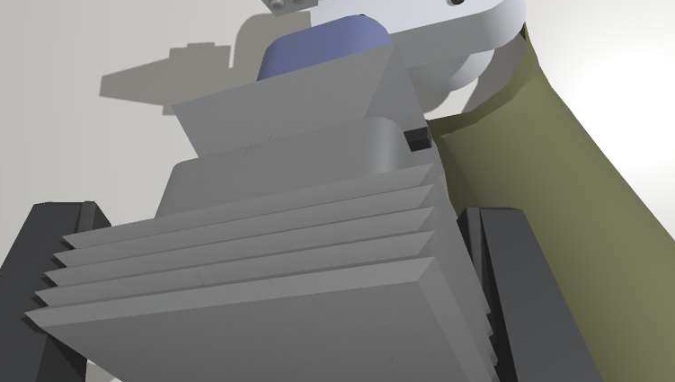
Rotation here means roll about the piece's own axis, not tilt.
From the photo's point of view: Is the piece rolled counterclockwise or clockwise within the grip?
counterclockwise
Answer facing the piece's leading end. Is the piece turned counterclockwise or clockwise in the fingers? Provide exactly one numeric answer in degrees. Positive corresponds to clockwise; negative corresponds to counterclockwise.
26
